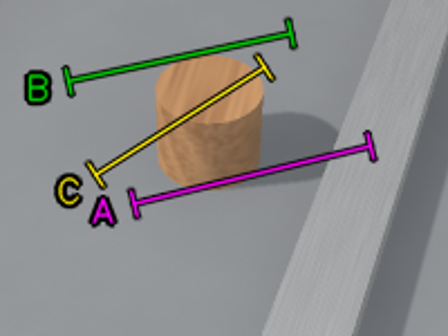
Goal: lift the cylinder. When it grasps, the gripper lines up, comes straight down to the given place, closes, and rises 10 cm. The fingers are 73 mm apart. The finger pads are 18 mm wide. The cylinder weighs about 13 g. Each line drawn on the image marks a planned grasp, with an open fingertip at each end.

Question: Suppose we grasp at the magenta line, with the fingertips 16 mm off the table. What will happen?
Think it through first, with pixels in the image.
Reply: Open fingertips: (134, 203) and (370, 146)
Way in: clear.
Between the pads: nothing. They close 4 mm to the side of it.
Answer: The fingers miss it, and close on air.
